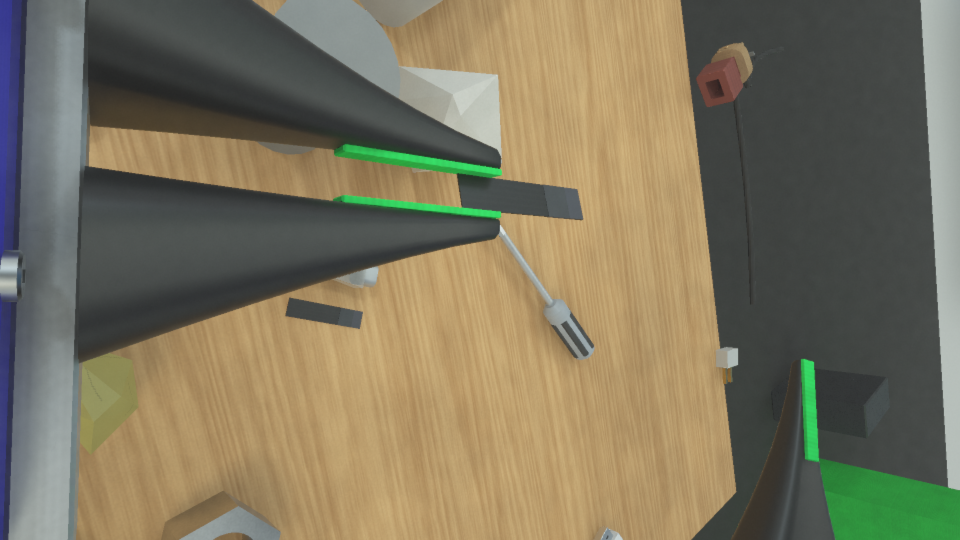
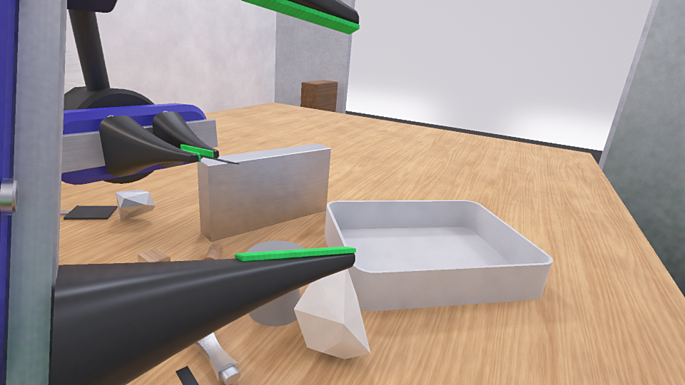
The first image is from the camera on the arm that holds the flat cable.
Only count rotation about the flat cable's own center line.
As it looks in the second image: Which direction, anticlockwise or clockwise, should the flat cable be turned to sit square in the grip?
Anticlockwise

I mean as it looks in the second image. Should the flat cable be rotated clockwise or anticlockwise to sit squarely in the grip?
Anticlockwise

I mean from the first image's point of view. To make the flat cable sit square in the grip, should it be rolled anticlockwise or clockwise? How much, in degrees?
Clockwise, 15 deg
